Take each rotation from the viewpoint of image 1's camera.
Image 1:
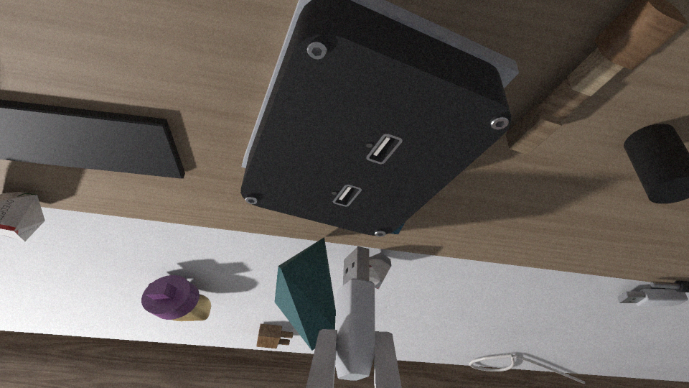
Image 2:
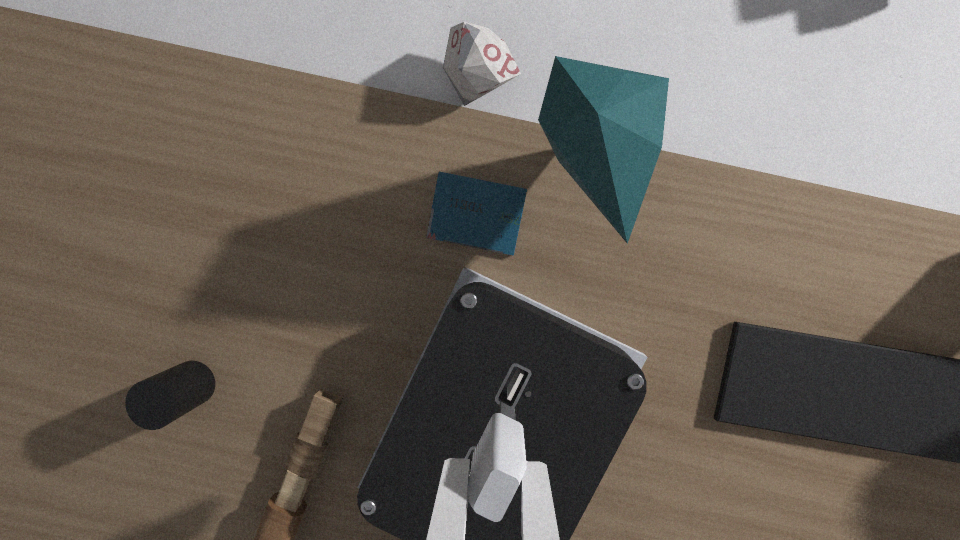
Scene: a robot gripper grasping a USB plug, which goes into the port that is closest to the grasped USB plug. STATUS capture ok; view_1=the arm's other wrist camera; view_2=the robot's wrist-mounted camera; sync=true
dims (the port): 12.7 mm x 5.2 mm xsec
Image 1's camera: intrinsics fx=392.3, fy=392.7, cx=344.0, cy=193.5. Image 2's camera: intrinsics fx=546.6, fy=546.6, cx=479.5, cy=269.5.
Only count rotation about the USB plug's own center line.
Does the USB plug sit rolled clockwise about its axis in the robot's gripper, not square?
Yes

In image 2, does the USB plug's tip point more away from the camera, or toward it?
Away
